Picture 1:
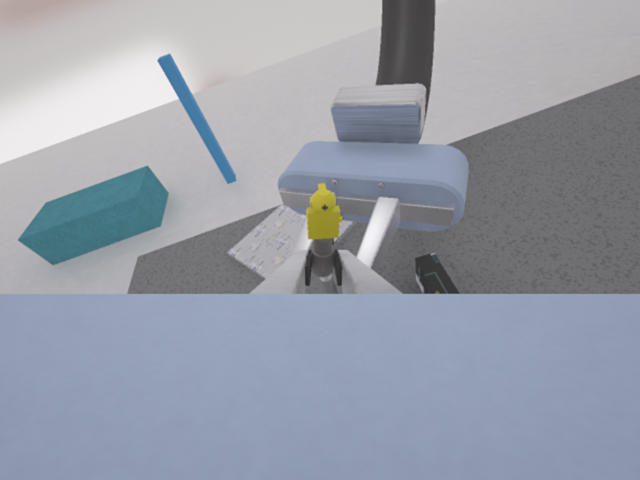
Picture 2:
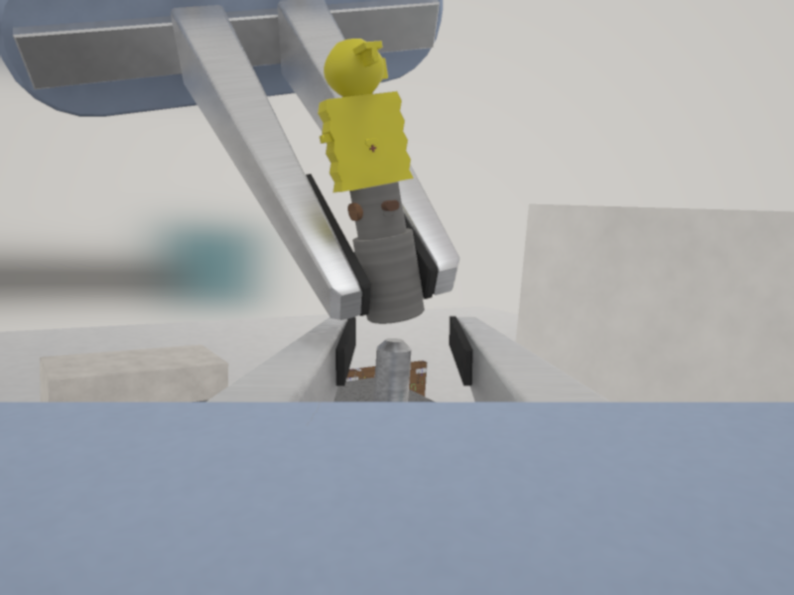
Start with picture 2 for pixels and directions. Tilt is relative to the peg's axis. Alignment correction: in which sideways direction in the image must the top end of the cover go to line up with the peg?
Right

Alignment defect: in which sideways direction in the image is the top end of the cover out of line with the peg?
Left

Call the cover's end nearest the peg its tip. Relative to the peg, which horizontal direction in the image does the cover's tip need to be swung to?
Left

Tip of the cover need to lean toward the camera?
Yes

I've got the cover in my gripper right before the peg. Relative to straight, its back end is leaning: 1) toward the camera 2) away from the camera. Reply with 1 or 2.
1
